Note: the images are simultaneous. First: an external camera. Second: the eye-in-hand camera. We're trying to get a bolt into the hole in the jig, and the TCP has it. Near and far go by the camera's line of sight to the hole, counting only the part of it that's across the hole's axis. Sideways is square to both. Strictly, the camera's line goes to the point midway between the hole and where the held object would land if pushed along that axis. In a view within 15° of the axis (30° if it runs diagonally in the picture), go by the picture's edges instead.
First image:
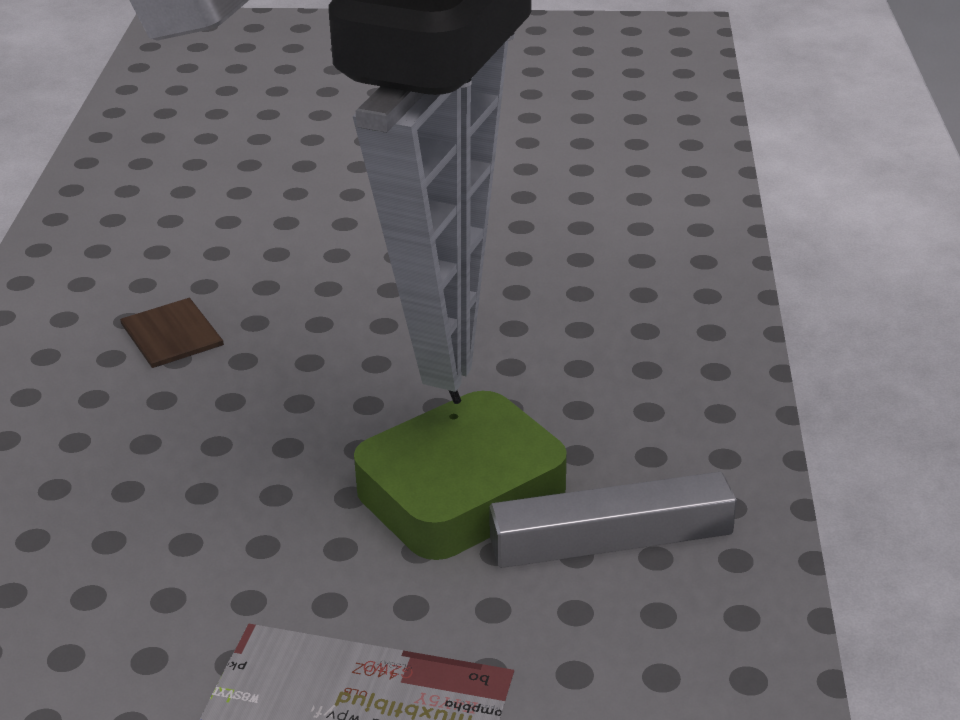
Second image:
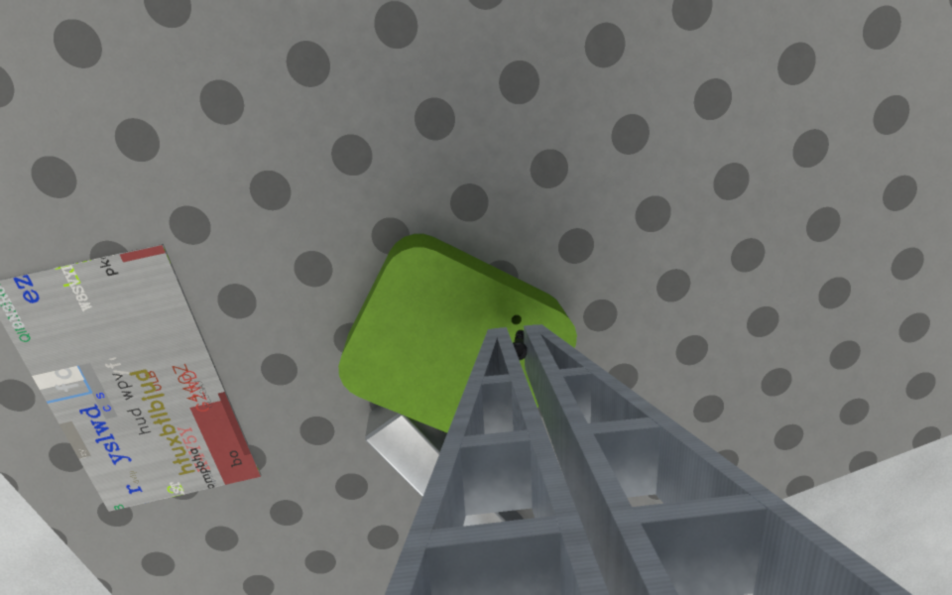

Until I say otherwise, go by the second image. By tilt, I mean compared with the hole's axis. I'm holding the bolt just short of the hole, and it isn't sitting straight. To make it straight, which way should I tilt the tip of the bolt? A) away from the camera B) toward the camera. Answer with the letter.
B
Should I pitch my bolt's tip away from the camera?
No.
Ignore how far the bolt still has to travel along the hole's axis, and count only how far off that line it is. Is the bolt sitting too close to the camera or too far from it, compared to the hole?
Too far
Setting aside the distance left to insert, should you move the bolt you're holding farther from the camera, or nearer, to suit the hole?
Nearer
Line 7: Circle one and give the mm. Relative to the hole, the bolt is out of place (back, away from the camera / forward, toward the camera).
Back, away from the camera, 1.5 mm
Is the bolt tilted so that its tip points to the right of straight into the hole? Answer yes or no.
yes
